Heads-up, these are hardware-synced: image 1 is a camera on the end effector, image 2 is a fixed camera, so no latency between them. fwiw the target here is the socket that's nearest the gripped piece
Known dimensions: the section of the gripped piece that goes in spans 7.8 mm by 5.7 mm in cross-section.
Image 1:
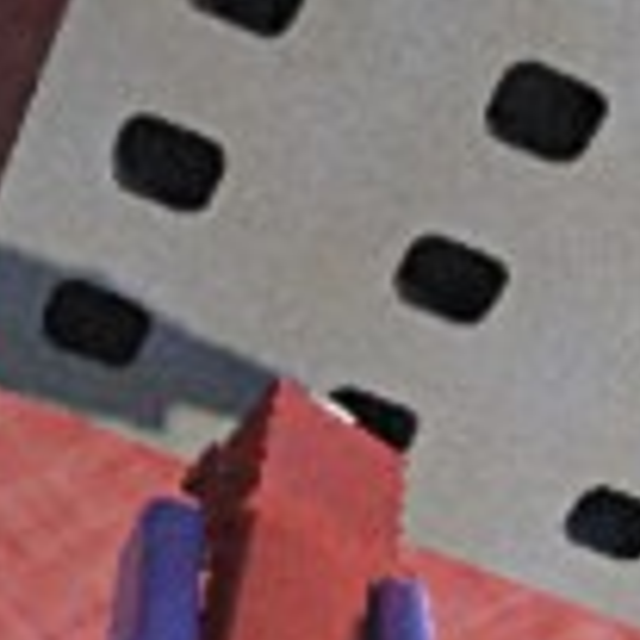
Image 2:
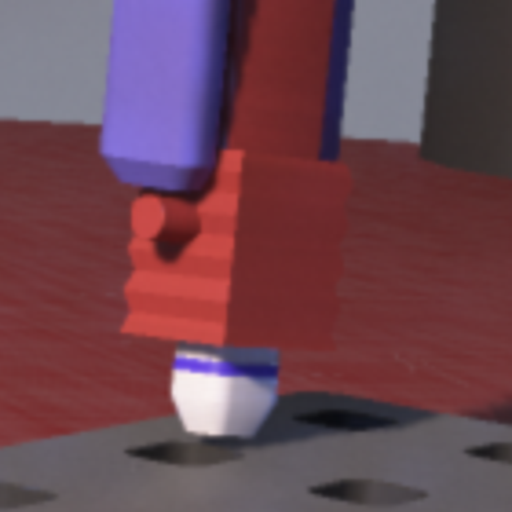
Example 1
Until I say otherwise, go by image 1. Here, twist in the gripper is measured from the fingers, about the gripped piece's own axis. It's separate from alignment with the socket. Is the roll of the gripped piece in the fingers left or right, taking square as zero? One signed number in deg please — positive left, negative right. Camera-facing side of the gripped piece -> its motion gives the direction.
-10.5
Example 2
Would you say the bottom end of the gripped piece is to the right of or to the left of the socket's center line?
left
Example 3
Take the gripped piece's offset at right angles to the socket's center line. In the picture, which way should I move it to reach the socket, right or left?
right
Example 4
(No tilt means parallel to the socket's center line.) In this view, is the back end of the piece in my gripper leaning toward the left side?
Yes
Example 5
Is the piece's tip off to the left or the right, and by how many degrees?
The right, 6.2°
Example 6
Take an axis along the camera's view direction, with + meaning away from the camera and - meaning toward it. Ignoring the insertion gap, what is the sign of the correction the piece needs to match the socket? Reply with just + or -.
+
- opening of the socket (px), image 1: (364, 428)
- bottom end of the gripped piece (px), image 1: (317, 415)
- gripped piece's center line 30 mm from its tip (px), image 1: (279, 633)
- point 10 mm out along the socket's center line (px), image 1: (368, 493)
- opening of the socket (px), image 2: (184, 453)
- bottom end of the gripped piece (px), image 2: (220, 433)
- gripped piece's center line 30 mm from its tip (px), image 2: (258, 46)
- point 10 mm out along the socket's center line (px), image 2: (197, 323)
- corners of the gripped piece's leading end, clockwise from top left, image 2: (180, 429), (223, 430), (259, 436), (216, 435)
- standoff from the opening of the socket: 1.1 mm
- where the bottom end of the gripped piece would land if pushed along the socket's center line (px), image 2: (218, 447)
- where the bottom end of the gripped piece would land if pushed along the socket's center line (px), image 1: (316, 408)
